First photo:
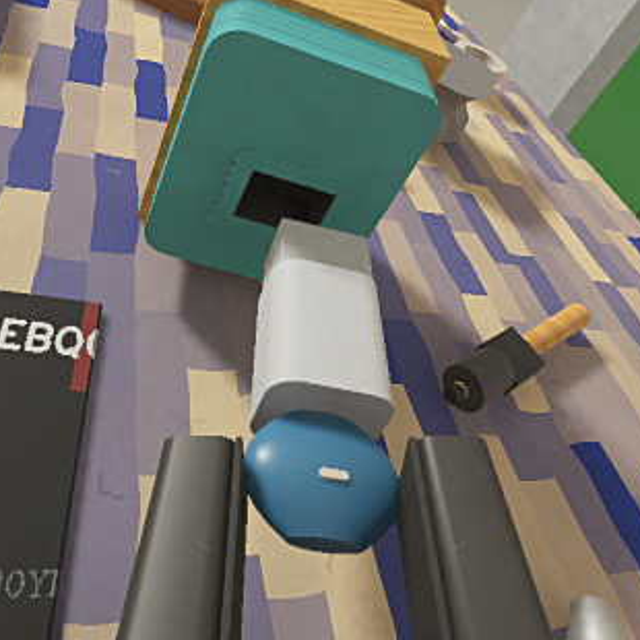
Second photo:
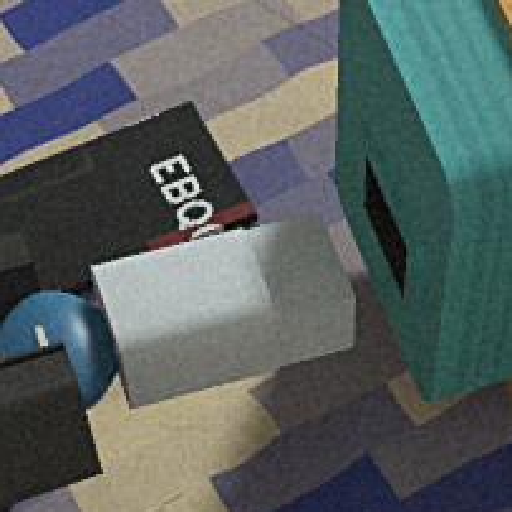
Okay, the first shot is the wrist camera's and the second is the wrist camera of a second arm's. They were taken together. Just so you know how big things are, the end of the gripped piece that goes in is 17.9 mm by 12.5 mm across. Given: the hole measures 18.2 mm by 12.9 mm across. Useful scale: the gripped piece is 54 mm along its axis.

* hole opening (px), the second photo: (384, 227)

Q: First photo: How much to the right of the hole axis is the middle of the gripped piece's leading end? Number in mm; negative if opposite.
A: 6.4

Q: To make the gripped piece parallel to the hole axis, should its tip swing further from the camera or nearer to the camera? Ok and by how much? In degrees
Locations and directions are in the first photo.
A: nearer, 1 degree
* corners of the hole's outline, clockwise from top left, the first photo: (254, 171), (334, 196), (311, 237), (234, 214)
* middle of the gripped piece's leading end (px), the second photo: (337, 279)

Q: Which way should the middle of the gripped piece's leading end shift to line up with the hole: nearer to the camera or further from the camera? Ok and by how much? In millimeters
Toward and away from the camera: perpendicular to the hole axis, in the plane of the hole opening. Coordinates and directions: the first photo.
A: nearer, 2.6 mm

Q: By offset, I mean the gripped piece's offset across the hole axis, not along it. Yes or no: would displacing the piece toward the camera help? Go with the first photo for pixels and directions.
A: Yes
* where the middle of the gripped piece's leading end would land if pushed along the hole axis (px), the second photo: (399, 261)
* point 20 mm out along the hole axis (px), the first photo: (282, 275)
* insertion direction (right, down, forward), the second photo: [0.95, -0.30, 0.13]

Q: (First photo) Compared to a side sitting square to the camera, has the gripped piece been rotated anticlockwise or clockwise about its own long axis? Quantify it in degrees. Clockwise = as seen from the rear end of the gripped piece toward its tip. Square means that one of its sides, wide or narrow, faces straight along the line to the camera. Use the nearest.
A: clockwise, 20 degrees
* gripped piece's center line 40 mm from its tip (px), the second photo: (93, 343)

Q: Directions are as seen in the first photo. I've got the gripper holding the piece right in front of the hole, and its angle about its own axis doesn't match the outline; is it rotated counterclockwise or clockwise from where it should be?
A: It's rotated 5° counterclockwise from where it should be.

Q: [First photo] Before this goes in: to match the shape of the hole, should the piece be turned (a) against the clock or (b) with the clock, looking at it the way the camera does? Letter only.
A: b
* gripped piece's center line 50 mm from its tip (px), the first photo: (323, 510)
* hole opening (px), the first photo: (283, 205)
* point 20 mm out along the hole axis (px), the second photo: (266, 261)
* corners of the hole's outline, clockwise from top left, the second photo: (366, 158), (406, 248), (402, 295), (364, 207)
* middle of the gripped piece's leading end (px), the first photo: (315, 248)

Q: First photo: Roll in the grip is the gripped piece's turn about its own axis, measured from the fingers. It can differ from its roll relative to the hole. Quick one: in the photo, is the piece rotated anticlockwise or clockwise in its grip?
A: It's rotated clockwise in its grip.

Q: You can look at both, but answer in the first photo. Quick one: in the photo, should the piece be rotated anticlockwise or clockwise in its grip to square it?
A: It should be rotated anticlockwise in its grip.
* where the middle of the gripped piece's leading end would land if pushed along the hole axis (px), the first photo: (313, 214)
